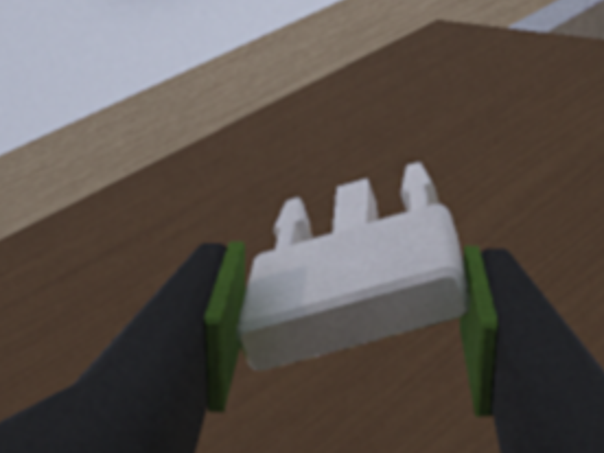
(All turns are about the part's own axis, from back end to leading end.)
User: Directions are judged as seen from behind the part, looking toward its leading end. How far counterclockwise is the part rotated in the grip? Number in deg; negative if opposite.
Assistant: 19
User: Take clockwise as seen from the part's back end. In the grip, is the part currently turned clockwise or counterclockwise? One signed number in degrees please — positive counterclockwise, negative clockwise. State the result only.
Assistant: 19
